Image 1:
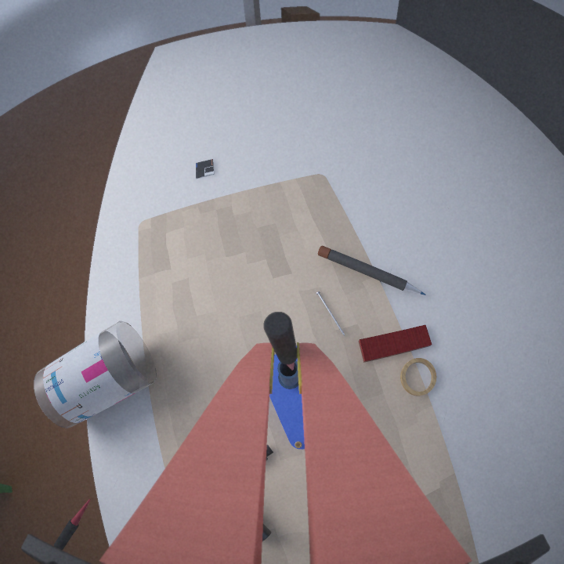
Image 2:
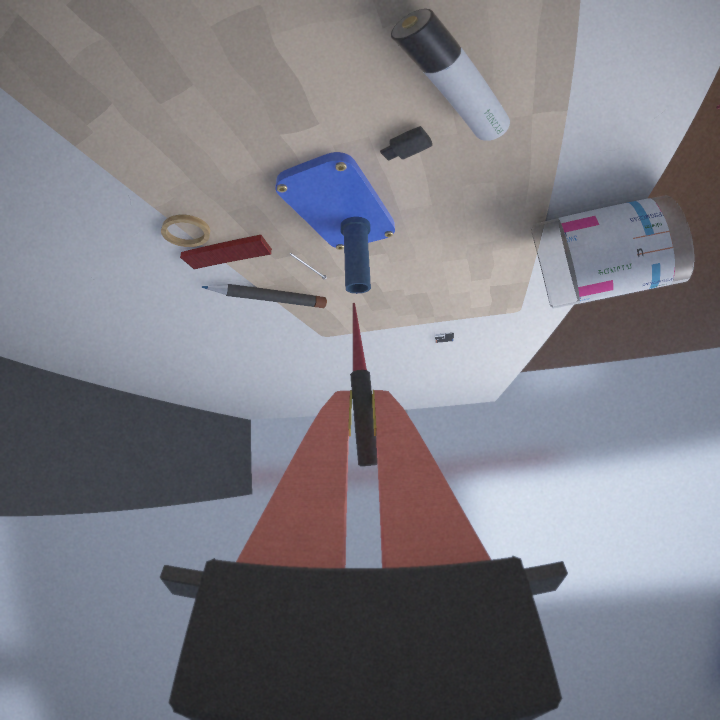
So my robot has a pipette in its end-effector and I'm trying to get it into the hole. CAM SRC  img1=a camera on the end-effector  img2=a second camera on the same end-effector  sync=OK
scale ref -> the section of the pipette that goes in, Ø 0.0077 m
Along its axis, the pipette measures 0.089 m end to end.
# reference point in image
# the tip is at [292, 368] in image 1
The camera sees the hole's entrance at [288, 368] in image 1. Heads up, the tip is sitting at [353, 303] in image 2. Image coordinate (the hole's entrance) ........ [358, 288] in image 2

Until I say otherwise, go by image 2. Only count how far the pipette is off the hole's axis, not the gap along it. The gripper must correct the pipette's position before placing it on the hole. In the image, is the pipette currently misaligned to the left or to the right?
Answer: To the left
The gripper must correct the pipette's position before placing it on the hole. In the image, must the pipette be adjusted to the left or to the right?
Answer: To the right
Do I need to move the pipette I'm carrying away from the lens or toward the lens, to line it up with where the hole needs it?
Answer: I need to move it away from the lens.
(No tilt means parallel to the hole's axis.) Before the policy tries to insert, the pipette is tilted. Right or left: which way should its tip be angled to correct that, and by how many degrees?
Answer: Right, 3 degrees
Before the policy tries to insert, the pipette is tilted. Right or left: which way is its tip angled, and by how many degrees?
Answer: Left, 3 degrees
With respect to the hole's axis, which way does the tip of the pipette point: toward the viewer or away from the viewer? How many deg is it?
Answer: 0 degrees
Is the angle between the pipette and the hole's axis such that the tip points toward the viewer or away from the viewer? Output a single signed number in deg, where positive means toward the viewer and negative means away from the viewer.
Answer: 0
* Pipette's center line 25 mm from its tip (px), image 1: [289, 360]
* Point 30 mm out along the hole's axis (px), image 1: [286, 358]
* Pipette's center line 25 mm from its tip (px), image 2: [357, 345]
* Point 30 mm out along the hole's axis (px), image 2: [360, 337]
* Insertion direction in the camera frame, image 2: [-0.05, -0.96, 0.26]
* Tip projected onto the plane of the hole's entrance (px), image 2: [353, 286]
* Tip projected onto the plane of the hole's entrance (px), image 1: [292, 371]
